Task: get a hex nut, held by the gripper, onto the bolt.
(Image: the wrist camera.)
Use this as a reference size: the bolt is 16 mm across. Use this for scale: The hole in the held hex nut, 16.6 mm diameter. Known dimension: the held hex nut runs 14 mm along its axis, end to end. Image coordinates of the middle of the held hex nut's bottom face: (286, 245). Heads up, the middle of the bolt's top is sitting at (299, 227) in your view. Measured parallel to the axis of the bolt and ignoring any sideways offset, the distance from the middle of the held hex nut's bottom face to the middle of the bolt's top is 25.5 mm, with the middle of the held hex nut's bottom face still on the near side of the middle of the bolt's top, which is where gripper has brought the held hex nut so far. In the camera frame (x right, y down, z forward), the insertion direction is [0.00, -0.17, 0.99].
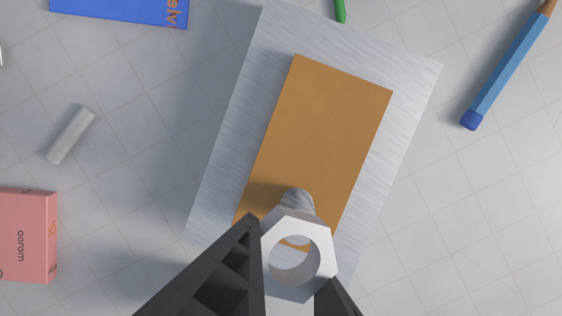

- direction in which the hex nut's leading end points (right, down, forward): [-0.18, -0.14, 0.97]
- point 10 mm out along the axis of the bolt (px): (300, 236)
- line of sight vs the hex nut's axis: 22 degrees
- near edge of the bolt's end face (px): (297, 210)
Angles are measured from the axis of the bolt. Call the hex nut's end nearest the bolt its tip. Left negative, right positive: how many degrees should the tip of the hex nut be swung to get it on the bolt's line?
11°
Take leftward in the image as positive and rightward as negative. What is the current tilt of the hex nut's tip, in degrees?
11°
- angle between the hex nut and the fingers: 11 degrees
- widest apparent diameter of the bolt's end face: 36 px
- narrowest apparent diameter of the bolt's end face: 35 px
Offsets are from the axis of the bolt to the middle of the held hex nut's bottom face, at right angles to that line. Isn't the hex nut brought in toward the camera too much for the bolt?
Yes
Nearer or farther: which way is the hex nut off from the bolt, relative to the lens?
Nearer
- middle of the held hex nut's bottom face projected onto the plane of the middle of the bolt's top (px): (285, 222)
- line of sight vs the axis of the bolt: 19 degrees
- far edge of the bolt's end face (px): (300, 244)
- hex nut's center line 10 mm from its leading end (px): (292, 256)
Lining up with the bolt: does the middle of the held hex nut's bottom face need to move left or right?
right
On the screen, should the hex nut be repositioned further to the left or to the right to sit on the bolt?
It should be repositioned further to the right.
